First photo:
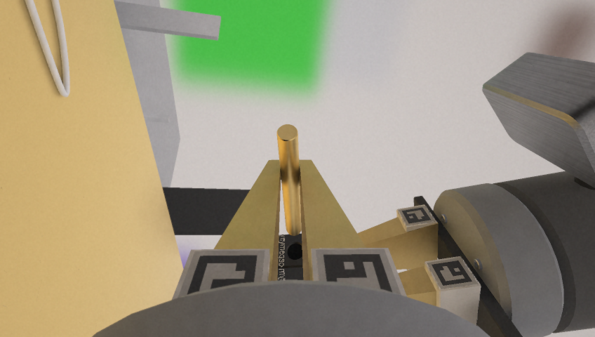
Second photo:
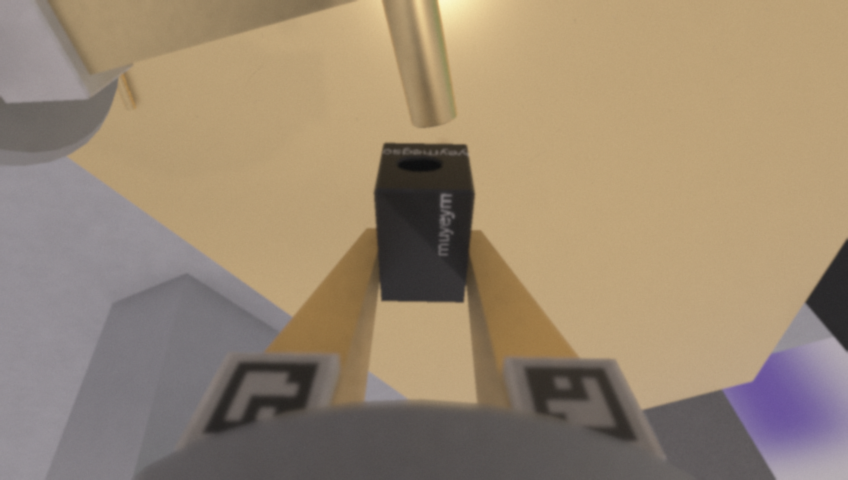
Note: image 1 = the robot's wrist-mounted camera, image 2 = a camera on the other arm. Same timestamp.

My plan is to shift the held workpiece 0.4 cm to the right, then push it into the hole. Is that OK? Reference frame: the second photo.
Not yet. That move goes the wrong way. Swing the held workpiece's back end 13° to the right, pivoting on its tip. Move the held workpiece 0.4 cm to the left. Then guide it straight in.
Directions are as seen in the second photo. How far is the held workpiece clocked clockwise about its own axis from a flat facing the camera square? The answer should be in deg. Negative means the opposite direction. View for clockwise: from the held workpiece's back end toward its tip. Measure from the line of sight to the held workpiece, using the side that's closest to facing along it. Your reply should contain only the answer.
2
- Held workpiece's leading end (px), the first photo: [293, 226]
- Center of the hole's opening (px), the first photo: [295, 250]
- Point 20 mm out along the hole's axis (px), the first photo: [292, 218]
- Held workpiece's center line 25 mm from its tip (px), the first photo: [291, 190]
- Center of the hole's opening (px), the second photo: [419, 163]
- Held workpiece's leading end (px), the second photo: [434, 120]
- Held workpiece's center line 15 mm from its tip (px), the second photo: [421, 57]
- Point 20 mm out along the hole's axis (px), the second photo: [420, 86]
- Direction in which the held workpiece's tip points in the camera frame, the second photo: [0.21, 0.75, 0.62]
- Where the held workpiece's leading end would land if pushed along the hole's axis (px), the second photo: [433, 164]
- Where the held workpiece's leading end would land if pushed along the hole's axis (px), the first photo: [295, 245]
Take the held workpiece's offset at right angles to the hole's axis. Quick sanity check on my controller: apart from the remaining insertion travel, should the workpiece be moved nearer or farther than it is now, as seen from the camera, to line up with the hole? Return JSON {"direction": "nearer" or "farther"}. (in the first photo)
{"direction": "nearer"}
